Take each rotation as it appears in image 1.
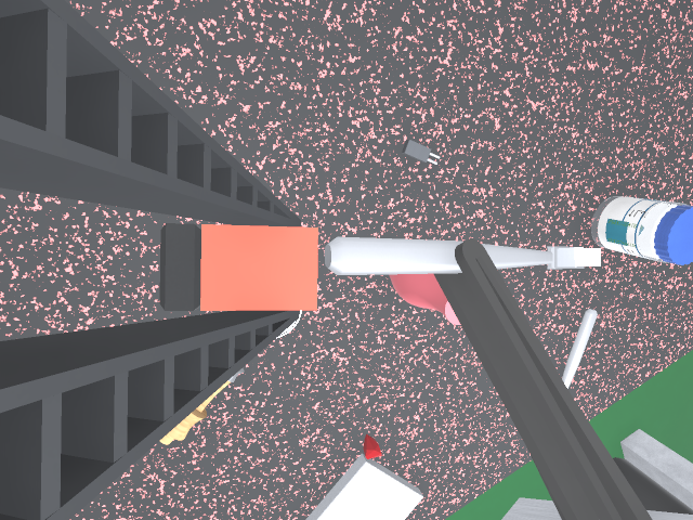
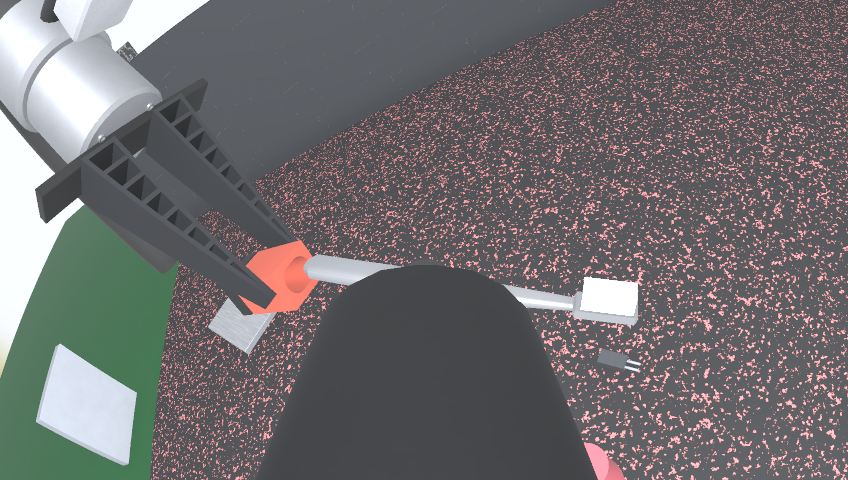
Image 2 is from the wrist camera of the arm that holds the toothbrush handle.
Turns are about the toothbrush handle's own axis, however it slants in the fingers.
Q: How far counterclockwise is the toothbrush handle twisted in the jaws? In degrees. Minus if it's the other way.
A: -20
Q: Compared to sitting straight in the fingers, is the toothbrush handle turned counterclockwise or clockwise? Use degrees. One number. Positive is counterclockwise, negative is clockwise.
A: -20
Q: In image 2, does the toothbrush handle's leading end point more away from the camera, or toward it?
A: Away
